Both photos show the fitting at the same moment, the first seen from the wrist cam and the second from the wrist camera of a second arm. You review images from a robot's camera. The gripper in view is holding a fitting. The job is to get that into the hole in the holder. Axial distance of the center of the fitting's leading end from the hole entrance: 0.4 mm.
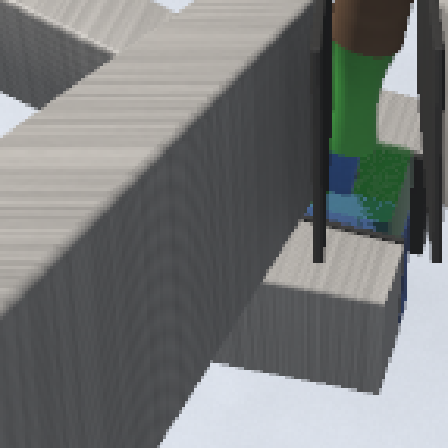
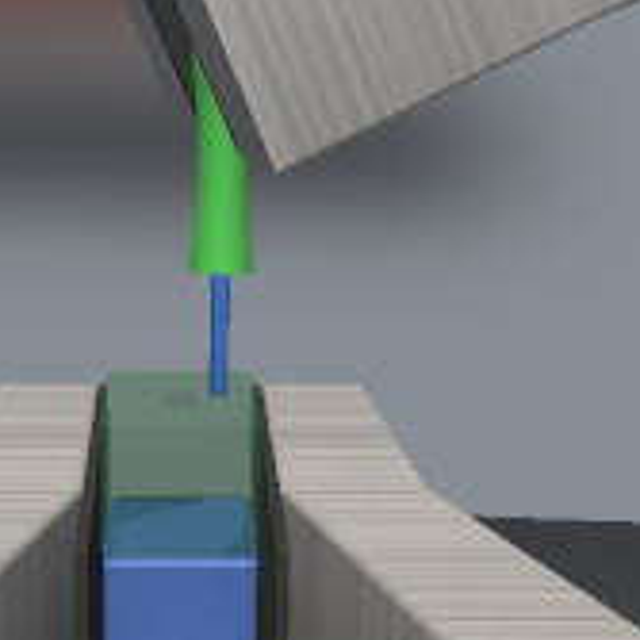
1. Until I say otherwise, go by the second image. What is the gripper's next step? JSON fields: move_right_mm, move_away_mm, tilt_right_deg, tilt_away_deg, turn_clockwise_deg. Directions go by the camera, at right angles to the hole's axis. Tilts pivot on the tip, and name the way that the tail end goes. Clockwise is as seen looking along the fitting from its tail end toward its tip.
{"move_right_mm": -3.0, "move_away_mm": -0.2, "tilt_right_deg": -1, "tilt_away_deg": -8, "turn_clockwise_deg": 2}
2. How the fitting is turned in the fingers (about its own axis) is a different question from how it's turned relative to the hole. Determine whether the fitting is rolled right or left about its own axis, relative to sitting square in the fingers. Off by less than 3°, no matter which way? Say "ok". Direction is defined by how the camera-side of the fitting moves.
Left
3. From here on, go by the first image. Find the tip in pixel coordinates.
(336, 189)
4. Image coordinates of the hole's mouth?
(341, 172)
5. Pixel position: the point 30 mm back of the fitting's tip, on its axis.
(370, 17)
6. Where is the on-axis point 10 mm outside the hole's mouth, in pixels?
(341, 115)
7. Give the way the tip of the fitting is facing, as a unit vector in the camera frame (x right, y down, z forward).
[-0.12, 0.69, 0.72]
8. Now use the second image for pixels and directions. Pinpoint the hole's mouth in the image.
(180, 399)
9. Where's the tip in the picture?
(218, 393)
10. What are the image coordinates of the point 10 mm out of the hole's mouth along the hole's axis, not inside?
(180, 277)
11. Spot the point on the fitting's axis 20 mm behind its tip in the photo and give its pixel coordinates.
(223, 140)
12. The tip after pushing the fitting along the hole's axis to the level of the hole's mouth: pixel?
(218, 398)
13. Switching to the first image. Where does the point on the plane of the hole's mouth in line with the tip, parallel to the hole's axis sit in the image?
(336, 191)
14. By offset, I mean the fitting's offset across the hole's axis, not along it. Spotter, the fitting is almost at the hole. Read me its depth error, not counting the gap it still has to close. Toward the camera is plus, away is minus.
+3 mm
